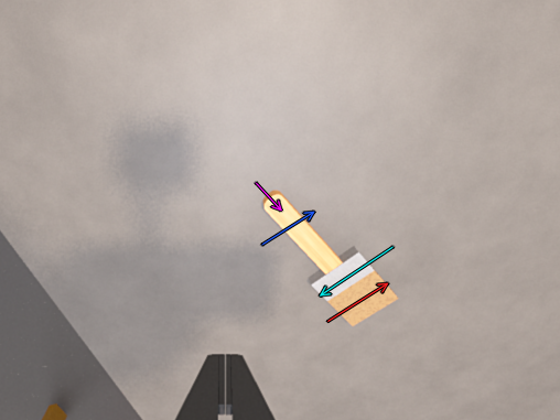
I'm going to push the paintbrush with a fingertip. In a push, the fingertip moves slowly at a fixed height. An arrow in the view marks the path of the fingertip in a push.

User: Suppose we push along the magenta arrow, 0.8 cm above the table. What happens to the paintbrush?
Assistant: It slides along with almost no turn.
